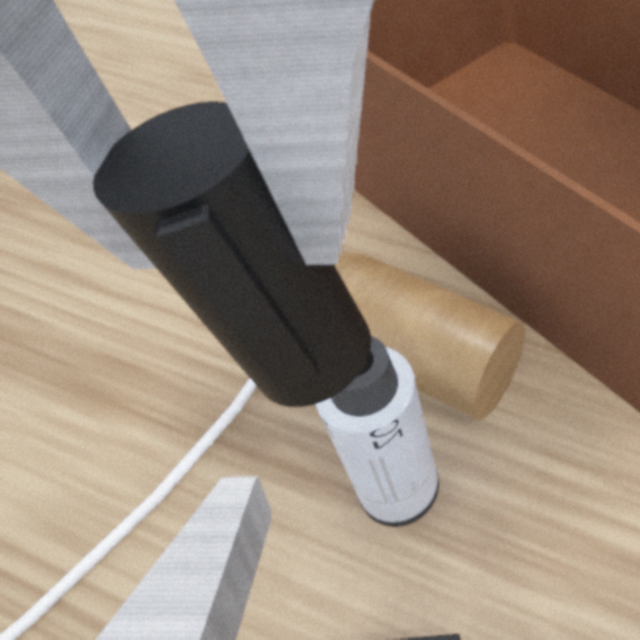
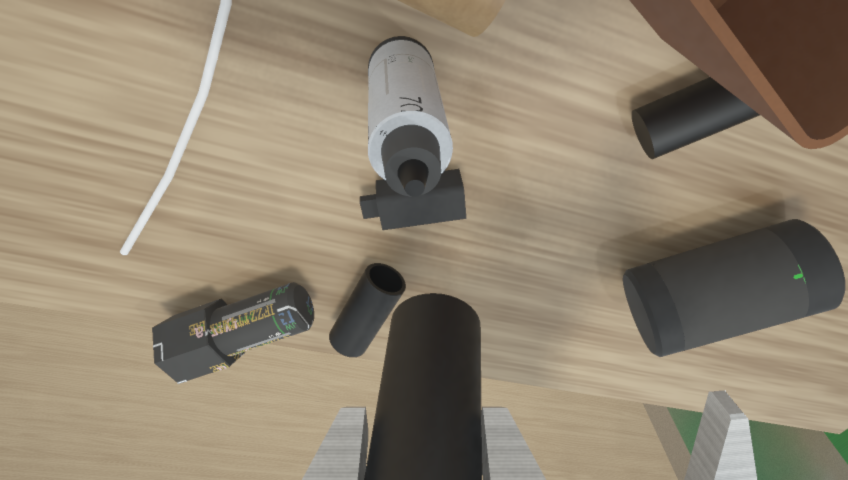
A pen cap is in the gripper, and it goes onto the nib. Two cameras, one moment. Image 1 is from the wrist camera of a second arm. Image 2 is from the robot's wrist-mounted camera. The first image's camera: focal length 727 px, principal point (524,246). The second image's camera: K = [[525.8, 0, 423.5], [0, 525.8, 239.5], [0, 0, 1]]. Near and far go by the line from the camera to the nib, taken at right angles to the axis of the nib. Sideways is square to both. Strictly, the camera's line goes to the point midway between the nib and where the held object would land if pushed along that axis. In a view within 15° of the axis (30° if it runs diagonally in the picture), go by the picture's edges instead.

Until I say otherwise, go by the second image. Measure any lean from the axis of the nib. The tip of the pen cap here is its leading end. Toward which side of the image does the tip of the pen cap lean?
Right

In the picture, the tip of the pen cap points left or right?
right

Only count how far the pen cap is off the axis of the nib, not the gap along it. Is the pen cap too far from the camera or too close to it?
Too far from the camera, by 19.1 mm.

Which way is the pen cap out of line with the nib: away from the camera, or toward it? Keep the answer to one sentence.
It is out of line away from the camera.

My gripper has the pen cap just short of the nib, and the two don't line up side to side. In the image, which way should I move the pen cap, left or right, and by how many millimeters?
Left, 0.9 mm

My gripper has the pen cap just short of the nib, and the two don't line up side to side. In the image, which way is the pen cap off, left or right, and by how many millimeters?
Right, 0.9 mm
